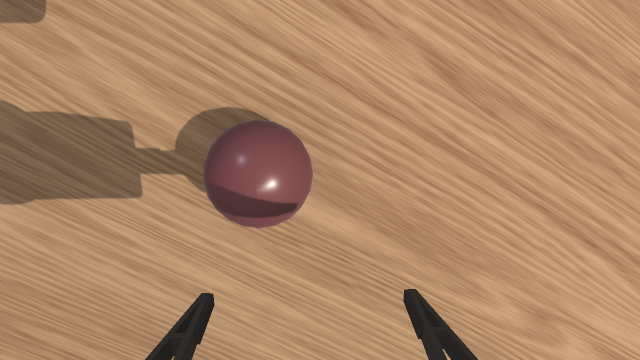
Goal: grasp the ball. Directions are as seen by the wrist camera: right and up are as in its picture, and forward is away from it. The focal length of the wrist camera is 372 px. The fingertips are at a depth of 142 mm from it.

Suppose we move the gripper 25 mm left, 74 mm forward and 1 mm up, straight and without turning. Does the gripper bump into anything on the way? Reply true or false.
false

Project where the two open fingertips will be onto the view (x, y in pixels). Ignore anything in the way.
(206, 255) and (331, 253)
